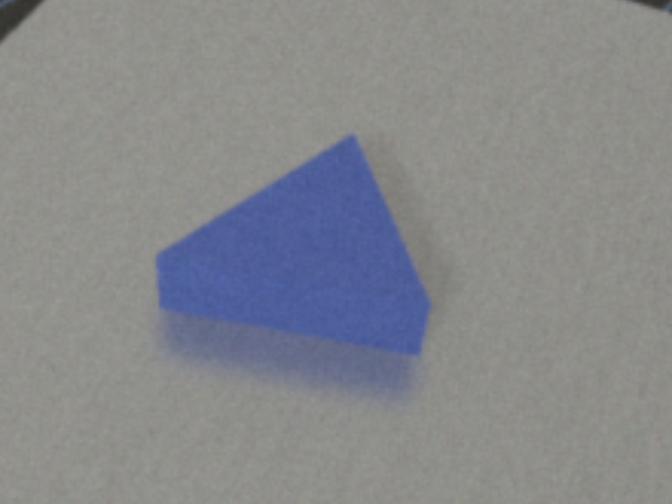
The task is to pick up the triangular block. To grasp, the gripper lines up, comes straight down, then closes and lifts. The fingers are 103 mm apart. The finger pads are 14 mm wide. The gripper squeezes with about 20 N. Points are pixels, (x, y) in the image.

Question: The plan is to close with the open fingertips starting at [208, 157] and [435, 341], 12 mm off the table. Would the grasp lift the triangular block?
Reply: Yes.
